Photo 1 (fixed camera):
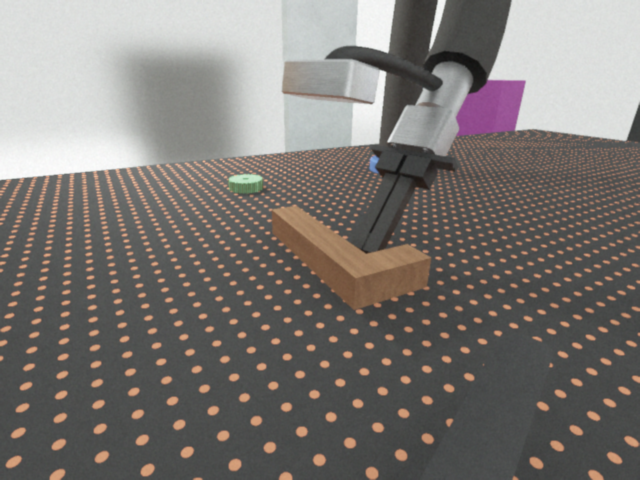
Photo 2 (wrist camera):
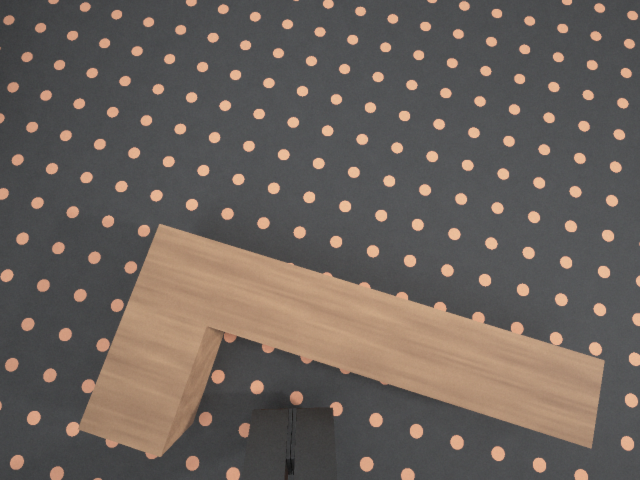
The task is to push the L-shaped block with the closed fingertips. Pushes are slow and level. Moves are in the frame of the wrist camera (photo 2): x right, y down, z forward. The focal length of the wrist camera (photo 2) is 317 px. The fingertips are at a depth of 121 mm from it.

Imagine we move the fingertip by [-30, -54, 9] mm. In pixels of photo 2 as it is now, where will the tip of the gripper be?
[221, 273]

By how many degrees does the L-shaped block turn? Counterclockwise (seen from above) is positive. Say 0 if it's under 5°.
-19
